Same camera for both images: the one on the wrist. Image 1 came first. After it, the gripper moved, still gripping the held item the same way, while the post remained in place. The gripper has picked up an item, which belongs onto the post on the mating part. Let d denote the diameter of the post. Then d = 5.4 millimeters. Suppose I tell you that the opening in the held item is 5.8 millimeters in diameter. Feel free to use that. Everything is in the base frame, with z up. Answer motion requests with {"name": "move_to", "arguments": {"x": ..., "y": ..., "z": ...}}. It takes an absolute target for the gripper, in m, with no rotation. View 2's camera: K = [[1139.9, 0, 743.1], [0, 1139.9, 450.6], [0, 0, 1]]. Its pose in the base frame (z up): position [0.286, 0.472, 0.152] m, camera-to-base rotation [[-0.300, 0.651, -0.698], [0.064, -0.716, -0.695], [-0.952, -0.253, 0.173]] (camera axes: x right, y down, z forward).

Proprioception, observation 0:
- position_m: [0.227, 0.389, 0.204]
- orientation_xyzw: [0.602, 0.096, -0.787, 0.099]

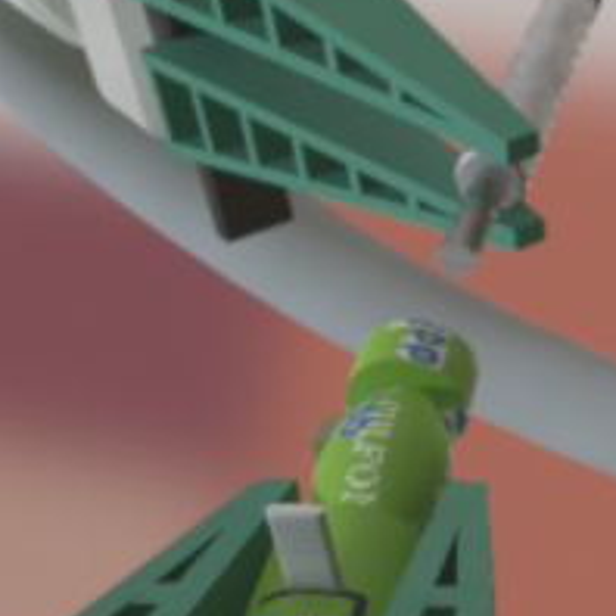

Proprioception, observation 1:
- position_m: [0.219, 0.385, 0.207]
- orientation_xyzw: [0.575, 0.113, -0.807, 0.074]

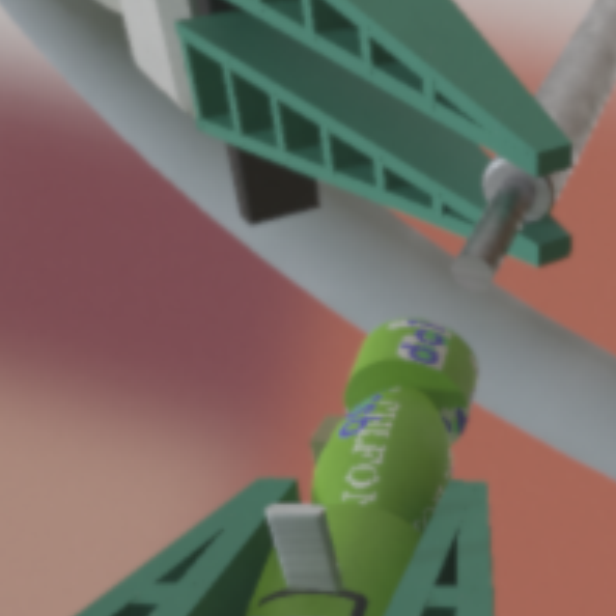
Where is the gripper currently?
[0.219, 0.385, 0.207]
